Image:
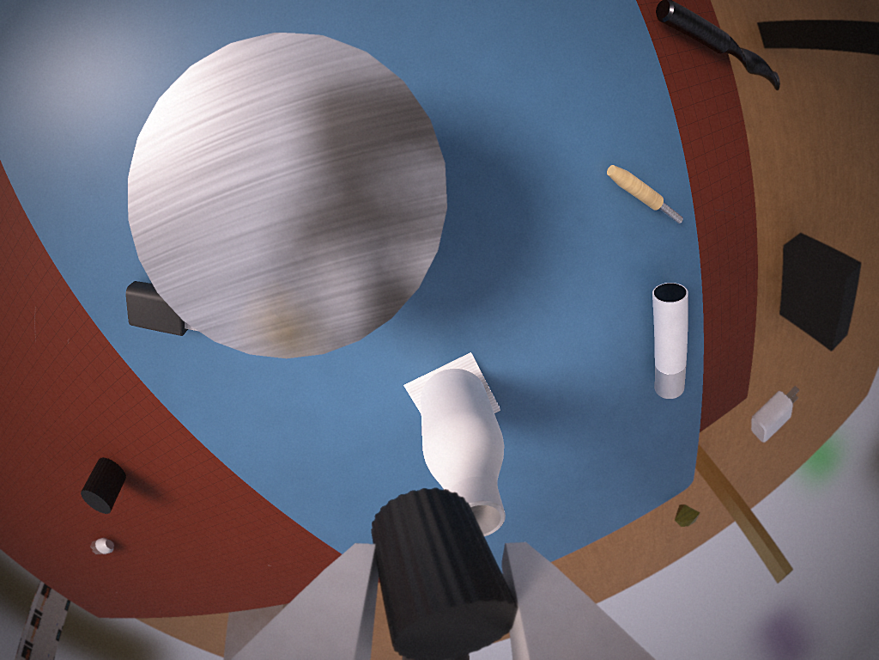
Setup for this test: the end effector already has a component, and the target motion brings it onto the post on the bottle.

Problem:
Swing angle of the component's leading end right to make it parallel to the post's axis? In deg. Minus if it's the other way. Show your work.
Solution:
Leading end at [422, 525]
20 mm back along its center line: [446, 599]
If it were straight, that would be at [425, 600]
The difference has a component of 20.0 px right
At about 5.54 px/mm, that's 20.0 / 5.54 = 3.6 mm
Its tail end leans asin(3.6 / 20) = 10° that way, so its leading end points left
Final answer: 10
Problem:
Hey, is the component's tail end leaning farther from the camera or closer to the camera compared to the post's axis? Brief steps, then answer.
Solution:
Leading end at [422, 525]
20 mm back along its center line: [446, 599]
If it were straight, that would be at [425, 600]
The difference has a component of 2.4 px farther from the camera
At about 2.76 px/mm, that's 2.4 / 2.76 = 0.9 mm
Its tail end leans asin(0.9 / 20) = 3° that way, so its leading end points closer to the camera
Final answer: Farther
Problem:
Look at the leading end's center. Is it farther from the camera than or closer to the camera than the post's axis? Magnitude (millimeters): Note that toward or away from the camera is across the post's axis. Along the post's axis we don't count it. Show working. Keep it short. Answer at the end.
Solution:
Leading end at [422, 525], post at [478, 520]
Gap along the axis ≈ 19.2 mm
Pushed straight on, it lands at [420, 472]
Its miss has a component of 55.8 px closer to the camera
Scale that way ≈ 2.61 px/mm
Offset = 55.8 / 2.61 = 21.4 mm
Final answer: 21.4 mm closer
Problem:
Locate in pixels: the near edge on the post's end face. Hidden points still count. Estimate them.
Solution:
[477, 501]
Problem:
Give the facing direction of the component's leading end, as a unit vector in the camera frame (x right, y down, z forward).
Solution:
[-0.25, -0.32, 0.92]
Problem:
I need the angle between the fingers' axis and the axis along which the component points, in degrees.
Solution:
14
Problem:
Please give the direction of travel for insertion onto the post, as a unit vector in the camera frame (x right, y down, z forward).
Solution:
[-0.06, -0.30, 0.95]
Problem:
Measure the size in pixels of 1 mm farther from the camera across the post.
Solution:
2.3
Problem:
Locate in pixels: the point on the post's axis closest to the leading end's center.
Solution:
[489, 572]
